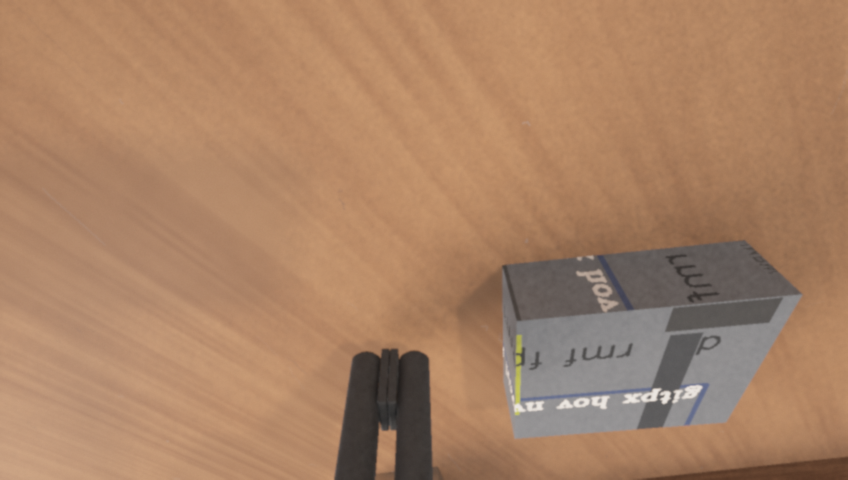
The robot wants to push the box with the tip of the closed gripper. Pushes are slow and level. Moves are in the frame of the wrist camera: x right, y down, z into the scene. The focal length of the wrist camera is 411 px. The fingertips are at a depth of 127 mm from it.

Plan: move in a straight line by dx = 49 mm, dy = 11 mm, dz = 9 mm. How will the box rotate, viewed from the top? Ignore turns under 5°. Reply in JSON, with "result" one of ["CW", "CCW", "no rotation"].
{"result": "CCW"}

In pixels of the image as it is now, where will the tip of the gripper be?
(541, 387)

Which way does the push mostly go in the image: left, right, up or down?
right
